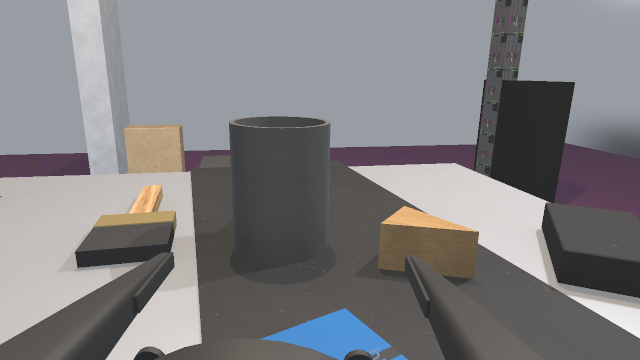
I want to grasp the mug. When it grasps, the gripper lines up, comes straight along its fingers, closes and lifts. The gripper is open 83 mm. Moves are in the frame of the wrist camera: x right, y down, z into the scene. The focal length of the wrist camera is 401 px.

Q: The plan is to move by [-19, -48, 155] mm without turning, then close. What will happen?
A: It's held firmly, and lifts cleanly.

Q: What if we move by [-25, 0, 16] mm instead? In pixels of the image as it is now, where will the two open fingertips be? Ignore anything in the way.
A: [127, 251] and [334, 254]

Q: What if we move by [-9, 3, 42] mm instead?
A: [186, 247] and [365, 250]
